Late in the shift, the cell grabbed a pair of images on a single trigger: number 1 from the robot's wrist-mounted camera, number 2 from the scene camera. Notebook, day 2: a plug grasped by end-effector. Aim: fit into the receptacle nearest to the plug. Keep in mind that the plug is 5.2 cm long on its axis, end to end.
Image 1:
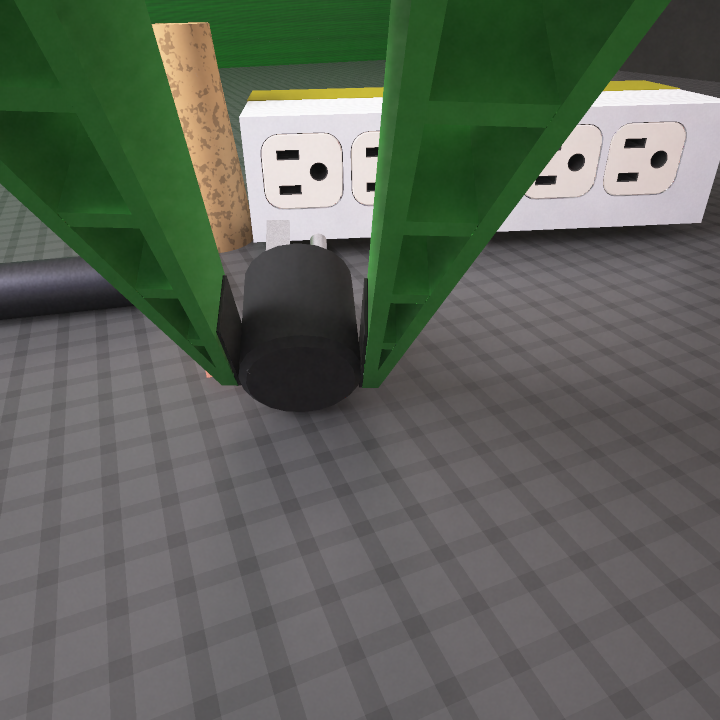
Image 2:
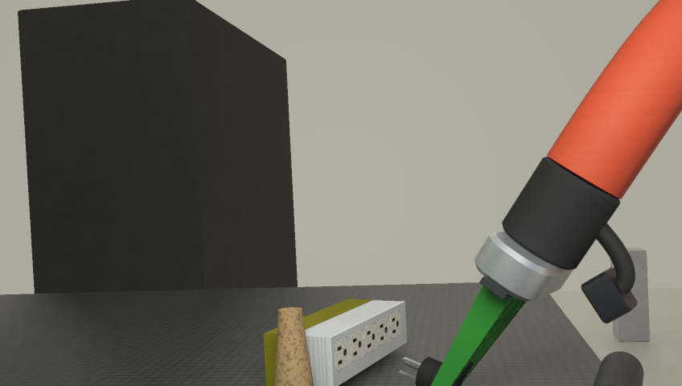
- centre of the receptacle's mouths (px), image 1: (303, 172)
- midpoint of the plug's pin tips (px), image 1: (297, 239)
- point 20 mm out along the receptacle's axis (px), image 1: (303, 186)
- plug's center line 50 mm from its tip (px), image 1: (301, 376)
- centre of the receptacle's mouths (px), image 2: (342, 353)
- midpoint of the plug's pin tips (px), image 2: (403, 363)
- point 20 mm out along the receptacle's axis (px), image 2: (362, 355)
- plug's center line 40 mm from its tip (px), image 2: (445, 381)
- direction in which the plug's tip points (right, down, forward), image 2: [-0.87, -0.29, 0.41]
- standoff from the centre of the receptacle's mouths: 60 mm
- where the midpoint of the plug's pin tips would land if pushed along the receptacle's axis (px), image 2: (341, 359)
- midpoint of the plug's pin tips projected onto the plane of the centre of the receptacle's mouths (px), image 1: (298, 184)
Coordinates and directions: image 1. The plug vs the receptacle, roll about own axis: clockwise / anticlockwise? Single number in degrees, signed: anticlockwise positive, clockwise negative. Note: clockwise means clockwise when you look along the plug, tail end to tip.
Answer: -2
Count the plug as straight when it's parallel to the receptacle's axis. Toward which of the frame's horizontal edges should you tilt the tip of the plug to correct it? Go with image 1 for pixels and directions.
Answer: Toward the bottom edge
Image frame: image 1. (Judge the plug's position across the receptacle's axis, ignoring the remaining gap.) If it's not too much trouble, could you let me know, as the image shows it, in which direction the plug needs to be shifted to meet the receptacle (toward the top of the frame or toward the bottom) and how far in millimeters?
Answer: Toward the top of the frame, 4 mm
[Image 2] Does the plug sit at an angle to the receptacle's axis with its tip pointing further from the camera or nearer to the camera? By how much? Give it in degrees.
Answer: nearer, 5 degrees
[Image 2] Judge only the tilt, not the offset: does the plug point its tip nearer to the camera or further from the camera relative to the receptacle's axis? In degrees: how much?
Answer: nearer, 5 degrees
